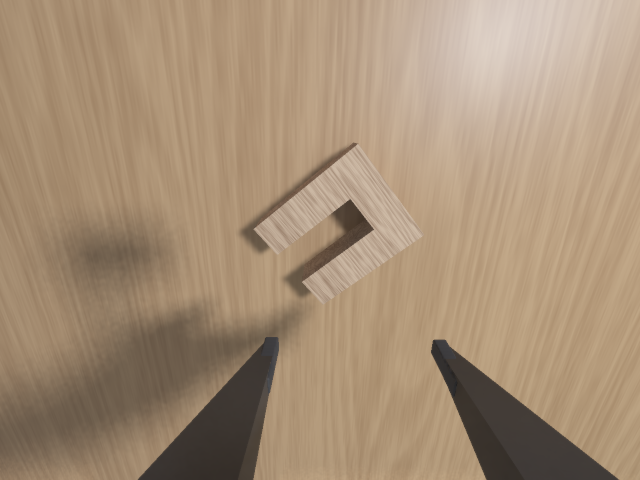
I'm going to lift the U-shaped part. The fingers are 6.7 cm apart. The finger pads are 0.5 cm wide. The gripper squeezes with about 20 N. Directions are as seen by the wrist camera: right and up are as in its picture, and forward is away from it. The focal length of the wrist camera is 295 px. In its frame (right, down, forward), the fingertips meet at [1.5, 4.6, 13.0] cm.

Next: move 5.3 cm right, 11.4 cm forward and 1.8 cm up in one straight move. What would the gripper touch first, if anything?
The U-shaped part

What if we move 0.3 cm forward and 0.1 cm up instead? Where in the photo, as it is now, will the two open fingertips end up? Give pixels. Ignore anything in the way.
[280, 337] and [428, 340]

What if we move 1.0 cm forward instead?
[281, 336] and [423, 338]
